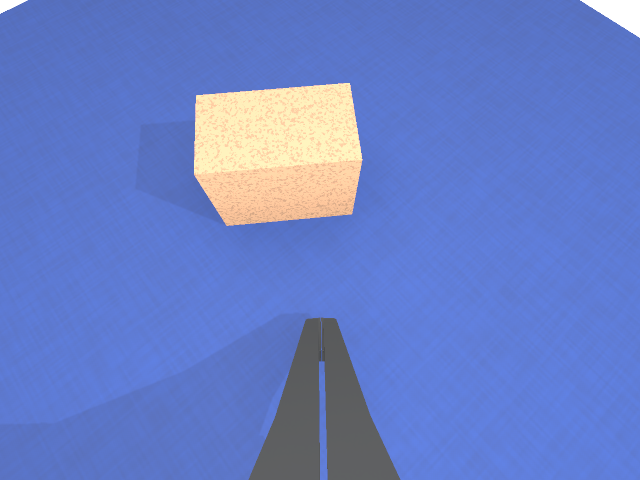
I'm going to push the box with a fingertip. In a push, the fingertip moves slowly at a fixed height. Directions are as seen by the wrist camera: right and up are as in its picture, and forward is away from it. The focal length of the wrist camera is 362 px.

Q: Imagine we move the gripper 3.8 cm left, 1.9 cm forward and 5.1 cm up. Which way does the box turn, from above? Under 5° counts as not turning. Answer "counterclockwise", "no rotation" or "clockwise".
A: clockwise
